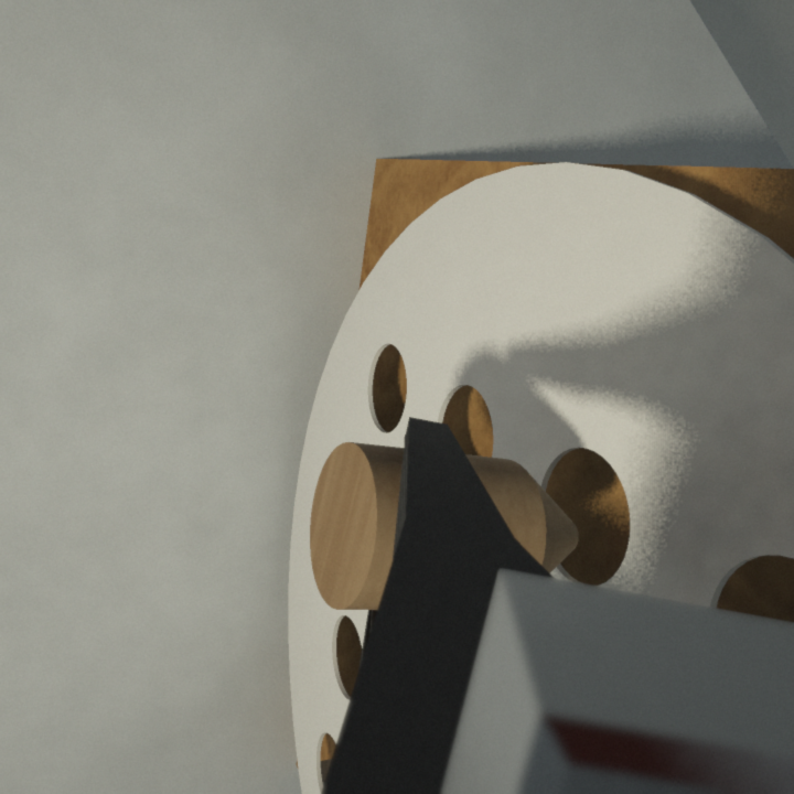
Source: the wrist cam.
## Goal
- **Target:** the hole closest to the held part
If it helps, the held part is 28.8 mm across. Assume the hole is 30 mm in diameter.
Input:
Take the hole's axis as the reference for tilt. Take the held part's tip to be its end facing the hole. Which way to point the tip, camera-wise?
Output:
Toward the camera.
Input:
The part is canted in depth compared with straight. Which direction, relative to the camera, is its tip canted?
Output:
Away from the camera
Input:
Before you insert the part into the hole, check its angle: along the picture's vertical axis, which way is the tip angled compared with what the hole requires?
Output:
Down
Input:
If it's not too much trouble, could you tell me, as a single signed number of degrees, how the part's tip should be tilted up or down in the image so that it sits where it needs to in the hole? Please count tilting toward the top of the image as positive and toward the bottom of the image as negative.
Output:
+5.7°
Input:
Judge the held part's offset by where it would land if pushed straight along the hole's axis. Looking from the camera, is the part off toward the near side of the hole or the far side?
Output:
Near side
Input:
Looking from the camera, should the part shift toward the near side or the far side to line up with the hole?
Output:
Far side
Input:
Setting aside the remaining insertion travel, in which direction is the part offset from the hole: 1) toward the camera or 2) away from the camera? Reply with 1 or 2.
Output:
1
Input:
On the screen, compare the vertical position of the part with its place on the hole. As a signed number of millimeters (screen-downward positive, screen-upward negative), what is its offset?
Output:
+4.0 mm
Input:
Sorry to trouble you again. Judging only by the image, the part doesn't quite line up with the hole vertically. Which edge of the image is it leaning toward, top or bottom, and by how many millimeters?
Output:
Bottom, 4.0 mm
